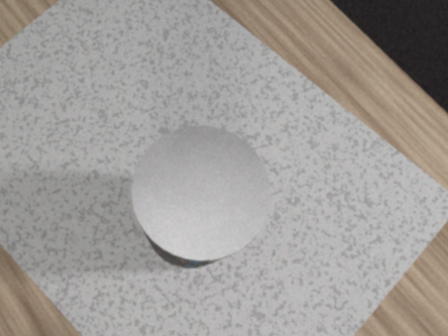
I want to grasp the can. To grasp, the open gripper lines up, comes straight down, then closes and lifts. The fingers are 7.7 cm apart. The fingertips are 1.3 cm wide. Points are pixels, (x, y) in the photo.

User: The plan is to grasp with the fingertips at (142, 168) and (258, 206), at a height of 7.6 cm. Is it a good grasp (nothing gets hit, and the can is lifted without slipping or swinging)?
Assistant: Yes.
